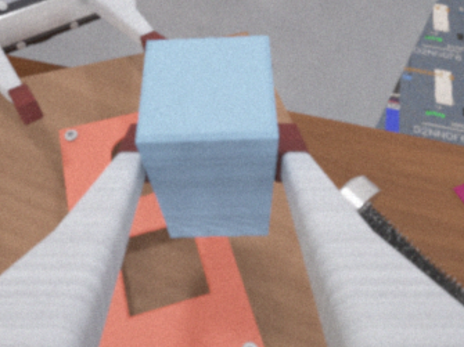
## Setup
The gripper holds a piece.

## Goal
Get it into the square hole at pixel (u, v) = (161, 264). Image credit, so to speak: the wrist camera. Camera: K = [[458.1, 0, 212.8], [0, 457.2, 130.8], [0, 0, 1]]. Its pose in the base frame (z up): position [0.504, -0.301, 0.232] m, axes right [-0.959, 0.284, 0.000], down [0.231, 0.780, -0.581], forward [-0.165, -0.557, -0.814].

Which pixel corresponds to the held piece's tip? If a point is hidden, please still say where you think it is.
(219, 194)
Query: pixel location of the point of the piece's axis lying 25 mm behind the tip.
(214, 155)
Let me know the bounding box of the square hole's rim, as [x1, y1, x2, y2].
[114, 219, 210, 316]
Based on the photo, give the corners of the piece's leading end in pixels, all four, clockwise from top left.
(179, 159), (258, 156), (263, 233), (175, 235)
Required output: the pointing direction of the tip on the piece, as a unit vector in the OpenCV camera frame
[0.06, 0.56, 0.83]
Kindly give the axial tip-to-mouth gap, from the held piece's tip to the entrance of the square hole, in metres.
0.0457
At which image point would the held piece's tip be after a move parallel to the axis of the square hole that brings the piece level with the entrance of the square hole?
(217, 246)
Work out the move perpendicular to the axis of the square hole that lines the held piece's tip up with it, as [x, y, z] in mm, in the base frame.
[24.1, 1.0, 0.0]
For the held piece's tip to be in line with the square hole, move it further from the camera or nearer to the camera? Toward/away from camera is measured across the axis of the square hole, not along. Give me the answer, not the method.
Nearer
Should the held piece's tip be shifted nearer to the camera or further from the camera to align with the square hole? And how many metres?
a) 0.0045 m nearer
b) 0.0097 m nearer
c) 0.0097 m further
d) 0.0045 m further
a
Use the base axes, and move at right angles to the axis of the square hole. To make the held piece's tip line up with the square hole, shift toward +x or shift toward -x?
+x
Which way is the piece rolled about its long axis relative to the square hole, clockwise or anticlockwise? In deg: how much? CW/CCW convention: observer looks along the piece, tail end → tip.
16° clockwise
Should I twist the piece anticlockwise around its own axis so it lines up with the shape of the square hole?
Yes
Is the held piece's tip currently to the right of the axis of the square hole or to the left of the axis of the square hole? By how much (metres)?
0.0237 m right
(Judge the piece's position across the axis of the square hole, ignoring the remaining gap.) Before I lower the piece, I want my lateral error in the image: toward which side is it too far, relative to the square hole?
The right.
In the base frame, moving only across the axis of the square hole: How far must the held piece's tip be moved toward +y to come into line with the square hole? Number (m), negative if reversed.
0.0010
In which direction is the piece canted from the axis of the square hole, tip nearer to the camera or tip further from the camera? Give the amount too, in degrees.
1° further
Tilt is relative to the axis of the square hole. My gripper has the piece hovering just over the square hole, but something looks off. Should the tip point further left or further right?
Further left.
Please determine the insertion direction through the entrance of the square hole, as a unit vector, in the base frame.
[0.00, 0.00, -1.00]
